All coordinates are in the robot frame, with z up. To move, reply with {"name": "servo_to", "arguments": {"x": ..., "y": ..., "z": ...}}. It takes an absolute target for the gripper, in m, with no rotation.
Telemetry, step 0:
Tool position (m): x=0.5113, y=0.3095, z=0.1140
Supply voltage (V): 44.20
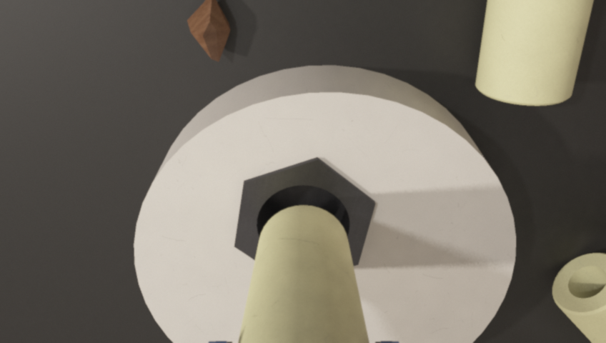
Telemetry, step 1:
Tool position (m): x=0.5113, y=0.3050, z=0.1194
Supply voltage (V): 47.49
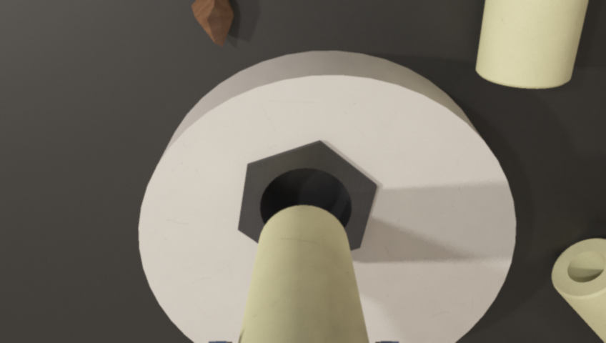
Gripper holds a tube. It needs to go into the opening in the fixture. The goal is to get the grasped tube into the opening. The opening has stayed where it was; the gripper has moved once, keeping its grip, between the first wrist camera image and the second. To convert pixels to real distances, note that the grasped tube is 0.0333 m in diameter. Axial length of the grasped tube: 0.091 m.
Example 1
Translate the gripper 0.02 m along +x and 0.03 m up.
{"name": "servo_to", "arguments": {"x": 0.5313, "y": 0.3050, "z": 0.1494}}

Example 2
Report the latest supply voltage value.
47.49 V
